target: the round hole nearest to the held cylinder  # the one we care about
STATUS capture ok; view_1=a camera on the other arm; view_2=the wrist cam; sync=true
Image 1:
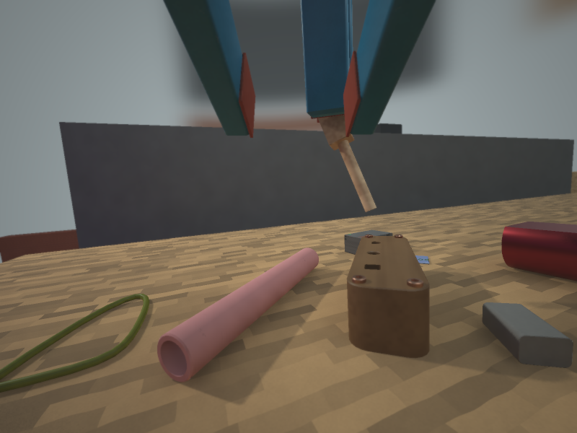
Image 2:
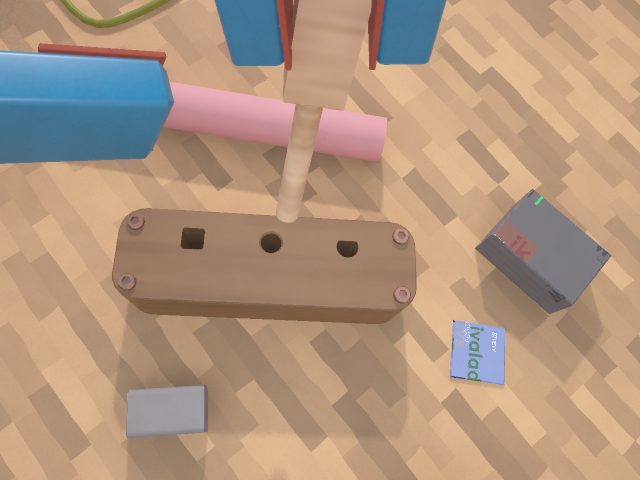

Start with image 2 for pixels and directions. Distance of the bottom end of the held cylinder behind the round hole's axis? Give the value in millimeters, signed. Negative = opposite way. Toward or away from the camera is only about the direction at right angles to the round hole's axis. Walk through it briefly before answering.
Image 2: tip at [286, 214], round hole at [271, 242]
Image 1: tip at [371, 209], round hole at [373, 252]
Let g be the gap along the axis, d the offset away from image 2's camera, and s the offset to the right in image 2
s ≈ 4.6 mm
In image 2 it looks 8.7 mm out along the axis: 0.31 g + 0.95 d - 0.04 s = 8.7
In image 1 it looks 25.2 mm out along the axis: 0.97 g + 0.01 d + 0.26 s = 25.2
Solving: g = 24.7 mm, d = 1.3 mm
Answer: +1.3
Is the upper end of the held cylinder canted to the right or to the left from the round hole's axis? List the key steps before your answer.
Tip at [286, 214]
50 mm back along its center line: [316, 69]
If it were straight, that would be at [294, 128]
The difference has a component of 20.7 px to the right
At about 4.51 px/mm, that's 20.7 / 4.51 = 4.6 mm
Its upper end leans asin(4.6 / 50) = 5° that way, so its tip points to the left
Answer: Right
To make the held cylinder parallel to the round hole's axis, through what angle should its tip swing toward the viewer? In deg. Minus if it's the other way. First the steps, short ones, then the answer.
Tip at [286, 214]
50 mm back along its center line: [316, 69]
If it were straight, that would be at [294, 128]
The difference has a component of 69.8 px away from the viewer
At about 3.9 px/mm, that's 69.8 / 3.9 = 17.9 mm
Its upper end leans asin(17.9 / 50) = 21° that way, so its tip points toward the viewer
Answer: -21
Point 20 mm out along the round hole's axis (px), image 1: [373, 218]
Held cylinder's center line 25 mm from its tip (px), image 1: [354, 171]
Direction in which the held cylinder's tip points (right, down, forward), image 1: [0.36, 0.93, -0.10]
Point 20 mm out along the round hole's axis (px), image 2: [271, 222]
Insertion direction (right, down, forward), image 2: [-0.09, 0.31, 0.95]
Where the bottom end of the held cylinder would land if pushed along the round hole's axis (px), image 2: [284, 240]
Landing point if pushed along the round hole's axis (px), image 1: [372, 250]
